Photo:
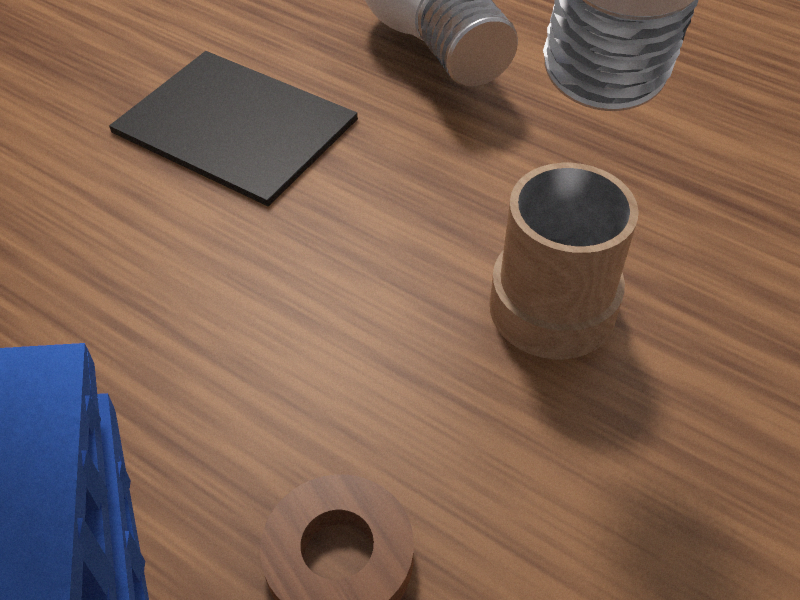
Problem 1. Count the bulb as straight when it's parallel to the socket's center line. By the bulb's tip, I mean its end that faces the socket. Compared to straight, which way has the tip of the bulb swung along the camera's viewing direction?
Away from the camera
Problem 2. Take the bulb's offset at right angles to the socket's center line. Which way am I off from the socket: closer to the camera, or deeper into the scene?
Closer to the camera.
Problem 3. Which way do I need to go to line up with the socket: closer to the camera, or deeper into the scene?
Deeper into the scene.
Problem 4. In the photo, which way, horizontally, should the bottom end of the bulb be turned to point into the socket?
Right
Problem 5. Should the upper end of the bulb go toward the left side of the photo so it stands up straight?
Yes
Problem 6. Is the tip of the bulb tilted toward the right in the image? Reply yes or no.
no
